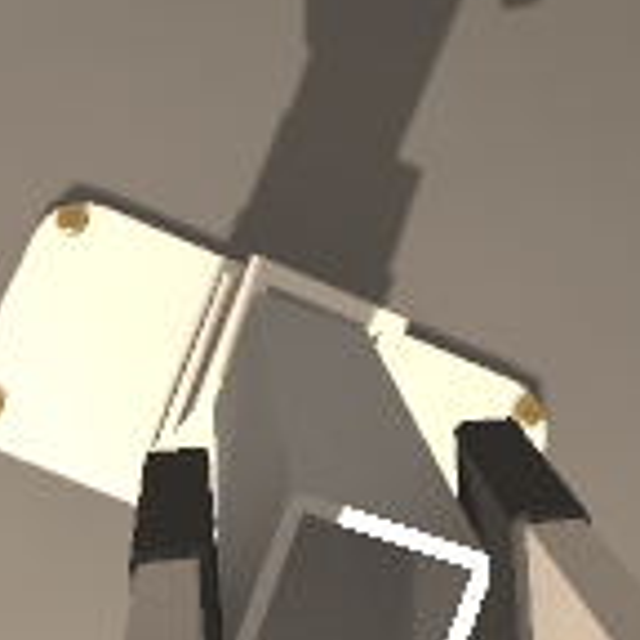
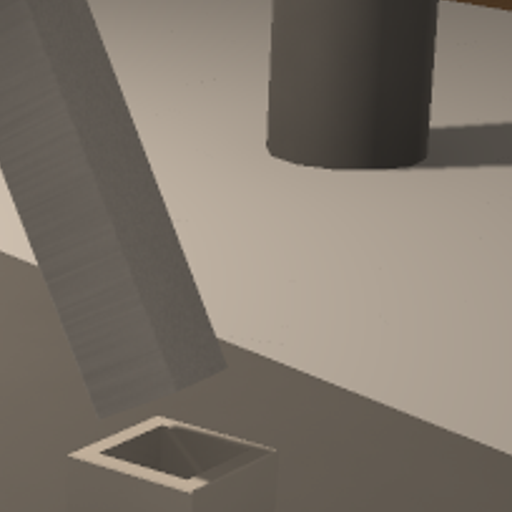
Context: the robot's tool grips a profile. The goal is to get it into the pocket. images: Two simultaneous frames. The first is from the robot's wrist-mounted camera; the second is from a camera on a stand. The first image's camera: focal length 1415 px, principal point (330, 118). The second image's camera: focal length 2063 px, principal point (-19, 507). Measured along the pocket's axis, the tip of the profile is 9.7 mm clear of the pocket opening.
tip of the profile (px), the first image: (292, 371)
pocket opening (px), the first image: (304, 363)
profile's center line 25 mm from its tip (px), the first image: (303, 414)
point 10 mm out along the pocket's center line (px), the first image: (319, 348)
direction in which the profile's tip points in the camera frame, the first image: [-0.09, -0.07, 0.99]
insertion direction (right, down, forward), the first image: [-0.25, 0.39, 0.89]
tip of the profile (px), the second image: (163, 393)
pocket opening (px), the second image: (174, 451)
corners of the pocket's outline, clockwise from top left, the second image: (97, 453), (161, 424), (249, 449), (187, 480)
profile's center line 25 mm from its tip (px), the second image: (115, 271)
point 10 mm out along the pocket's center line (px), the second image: (176, 402)
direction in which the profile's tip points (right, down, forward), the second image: [0.37, 0.93, 0.07]
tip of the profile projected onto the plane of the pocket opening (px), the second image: (161, 441)
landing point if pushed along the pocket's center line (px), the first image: (278, 385)

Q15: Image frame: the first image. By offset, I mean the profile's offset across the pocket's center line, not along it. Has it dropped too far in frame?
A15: Yes

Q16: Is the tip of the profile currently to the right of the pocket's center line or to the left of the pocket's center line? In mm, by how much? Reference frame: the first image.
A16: 4.3 mm left

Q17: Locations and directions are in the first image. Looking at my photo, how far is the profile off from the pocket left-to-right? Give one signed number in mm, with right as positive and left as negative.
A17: -4.3 mm

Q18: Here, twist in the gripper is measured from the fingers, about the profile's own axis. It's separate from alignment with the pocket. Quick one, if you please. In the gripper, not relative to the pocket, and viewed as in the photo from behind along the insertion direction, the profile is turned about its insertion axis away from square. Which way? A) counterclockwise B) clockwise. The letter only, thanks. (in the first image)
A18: B

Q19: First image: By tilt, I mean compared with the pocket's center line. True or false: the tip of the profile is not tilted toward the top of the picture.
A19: False

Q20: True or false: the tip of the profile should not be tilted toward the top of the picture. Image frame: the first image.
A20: True

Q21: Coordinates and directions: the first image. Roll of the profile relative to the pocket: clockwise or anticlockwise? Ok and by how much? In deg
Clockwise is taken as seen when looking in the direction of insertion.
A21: 4° anticlockwise

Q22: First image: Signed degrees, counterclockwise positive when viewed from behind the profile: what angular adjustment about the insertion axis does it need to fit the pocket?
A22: -4

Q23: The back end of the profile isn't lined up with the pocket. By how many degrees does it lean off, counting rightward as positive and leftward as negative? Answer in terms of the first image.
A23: -8°

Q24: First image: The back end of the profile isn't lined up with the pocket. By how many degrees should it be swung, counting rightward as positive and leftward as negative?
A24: +8°

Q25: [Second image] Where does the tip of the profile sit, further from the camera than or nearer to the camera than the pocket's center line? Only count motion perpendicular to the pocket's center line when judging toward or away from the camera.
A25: further

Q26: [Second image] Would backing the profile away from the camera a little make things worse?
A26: Yes
